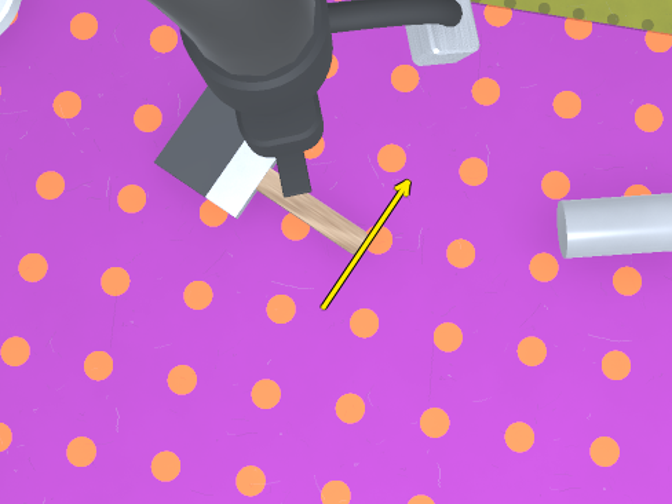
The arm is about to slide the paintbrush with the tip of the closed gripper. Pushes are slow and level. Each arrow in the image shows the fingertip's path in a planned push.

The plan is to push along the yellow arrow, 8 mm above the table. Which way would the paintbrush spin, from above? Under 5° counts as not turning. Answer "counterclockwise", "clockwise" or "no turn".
counterclockwise
